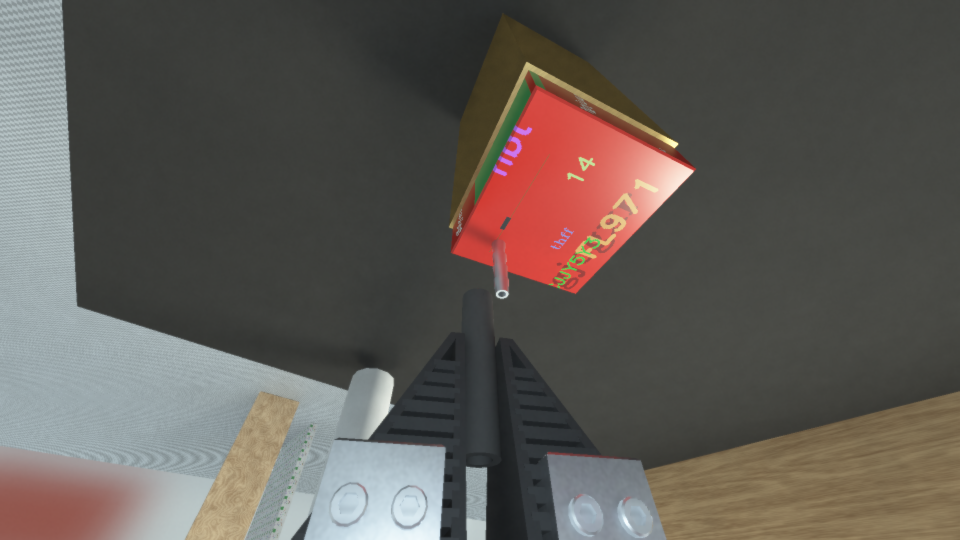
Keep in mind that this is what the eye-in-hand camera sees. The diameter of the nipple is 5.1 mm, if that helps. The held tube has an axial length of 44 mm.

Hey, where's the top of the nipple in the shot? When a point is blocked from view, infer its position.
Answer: [502, 294]
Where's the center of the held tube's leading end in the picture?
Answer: [477, 297]
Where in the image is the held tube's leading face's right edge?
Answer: [492, 297]
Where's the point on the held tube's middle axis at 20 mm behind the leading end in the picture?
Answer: [478, 356]
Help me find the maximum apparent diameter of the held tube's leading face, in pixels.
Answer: 30
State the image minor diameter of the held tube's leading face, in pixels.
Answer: 20
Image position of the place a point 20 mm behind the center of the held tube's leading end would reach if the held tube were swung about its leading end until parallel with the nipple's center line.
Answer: [477, 357]
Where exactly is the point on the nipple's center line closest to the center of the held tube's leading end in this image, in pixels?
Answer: [502, 301]
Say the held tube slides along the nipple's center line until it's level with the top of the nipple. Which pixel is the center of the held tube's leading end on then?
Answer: [477, 290]
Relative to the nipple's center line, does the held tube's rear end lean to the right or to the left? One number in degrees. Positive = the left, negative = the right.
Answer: -1
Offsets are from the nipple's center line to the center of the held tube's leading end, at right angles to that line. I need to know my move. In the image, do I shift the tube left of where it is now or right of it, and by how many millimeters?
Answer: Right of it, 7.5 mm
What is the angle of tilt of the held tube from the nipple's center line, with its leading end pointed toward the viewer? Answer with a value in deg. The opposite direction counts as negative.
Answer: -1
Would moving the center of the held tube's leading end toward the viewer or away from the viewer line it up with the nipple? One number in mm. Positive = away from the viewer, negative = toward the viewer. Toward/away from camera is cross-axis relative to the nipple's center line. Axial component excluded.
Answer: +1.9
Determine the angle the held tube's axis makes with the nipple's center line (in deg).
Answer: 1
